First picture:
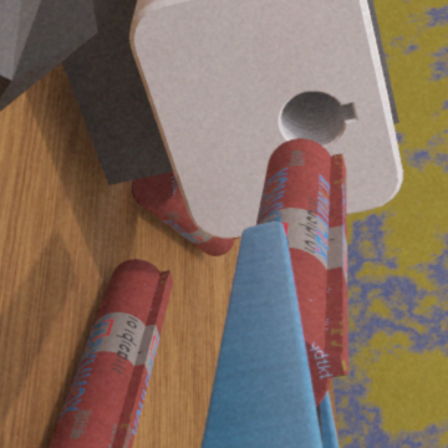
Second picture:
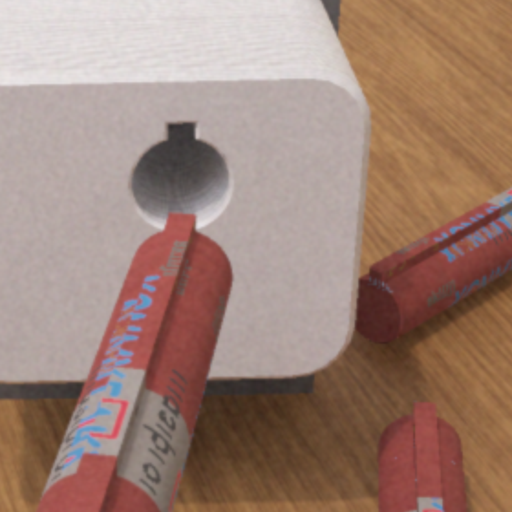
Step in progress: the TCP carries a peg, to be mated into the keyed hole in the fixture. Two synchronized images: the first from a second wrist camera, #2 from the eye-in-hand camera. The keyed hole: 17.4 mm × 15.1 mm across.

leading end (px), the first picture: (300, 169)
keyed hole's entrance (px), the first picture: (312, 120)
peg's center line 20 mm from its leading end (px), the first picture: (297, 202)
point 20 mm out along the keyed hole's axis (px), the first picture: (316, 164)
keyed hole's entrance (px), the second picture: (180, 184)
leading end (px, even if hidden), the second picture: (182, 273)
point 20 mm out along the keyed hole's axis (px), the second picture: (191, 243)
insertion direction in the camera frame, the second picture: [-0.01, -0.51, 0.86]
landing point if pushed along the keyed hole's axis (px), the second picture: (171, 203)
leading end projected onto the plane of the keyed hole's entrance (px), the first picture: (298, 118)

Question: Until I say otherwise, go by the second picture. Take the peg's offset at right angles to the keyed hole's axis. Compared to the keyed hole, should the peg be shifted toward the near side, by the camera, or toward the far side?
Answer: Toward the near side, 2.9 mm.

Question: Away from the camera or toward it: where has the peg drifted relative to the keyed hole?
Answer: Away from it

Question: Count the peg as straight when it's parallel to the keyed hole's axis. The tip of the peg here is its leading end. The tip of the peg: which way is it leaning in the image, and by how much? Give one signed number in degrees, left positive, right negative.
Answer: -13°
